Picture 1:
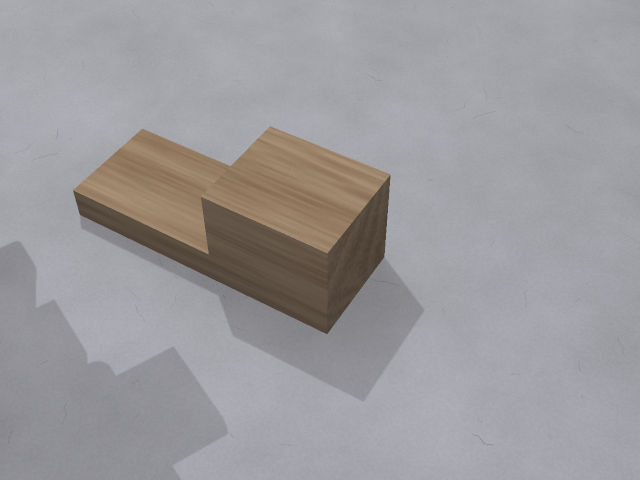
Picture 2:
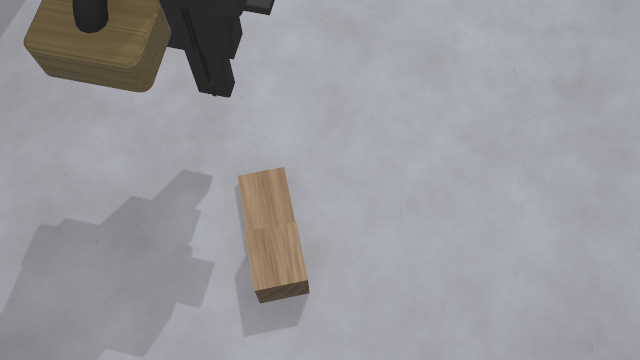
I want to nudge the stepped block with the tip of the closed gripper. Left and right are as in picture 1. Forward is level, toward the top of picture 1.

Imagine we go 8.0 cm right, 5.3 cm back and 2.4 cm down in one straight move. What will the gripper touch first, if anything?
Nothing
